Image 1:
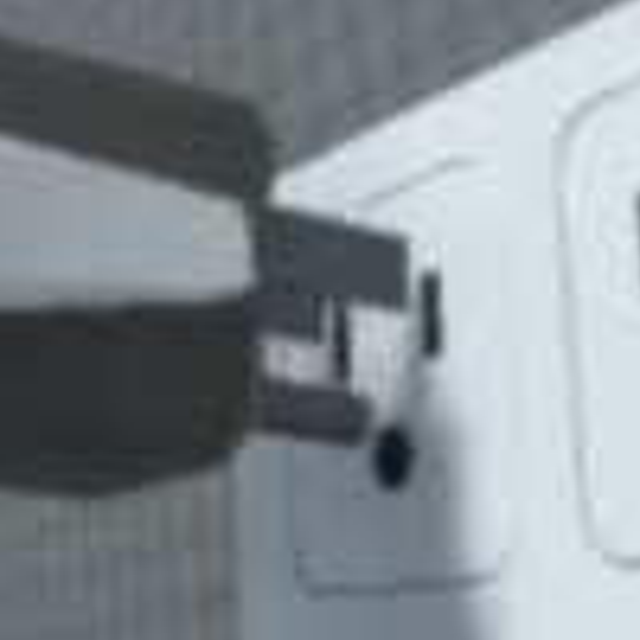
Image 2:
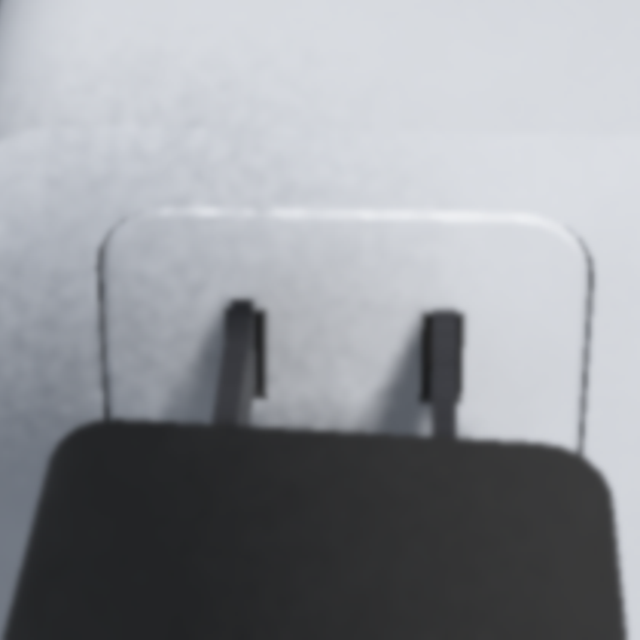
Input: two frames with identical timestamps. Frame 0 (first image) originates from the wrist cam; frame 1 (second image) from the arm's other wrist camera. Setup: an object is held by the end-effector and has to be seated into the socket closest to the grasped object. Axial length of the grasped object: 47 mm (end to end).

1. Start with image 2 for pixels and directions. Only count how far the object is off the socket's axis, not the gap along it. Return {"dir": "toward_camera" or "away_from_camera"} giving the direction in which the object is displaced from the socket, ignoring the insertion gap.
{"dir": "toward_camera"}
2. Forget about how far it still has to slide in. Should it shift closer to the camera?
No
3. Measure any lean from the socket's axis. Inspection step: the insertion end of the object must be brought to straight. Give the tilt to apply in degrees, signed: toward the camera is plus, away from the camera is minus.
6°
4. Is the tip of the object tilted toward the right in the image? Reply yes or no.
yes
